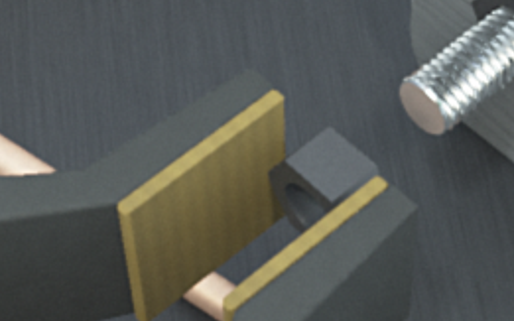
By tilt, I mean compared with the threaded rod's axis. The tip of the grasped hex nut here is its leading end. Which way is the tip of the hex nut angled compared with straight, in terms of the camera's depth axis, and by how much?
Toward the camera, 2°
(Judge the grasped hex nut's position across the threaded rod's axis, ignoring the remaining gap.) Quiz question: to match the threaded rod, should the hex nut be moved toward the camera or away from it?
Away from it
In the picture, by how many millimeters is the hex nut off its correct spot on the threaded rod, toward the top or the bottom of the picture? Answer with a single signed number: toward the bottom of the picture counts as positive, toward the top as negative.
+1.5 mm
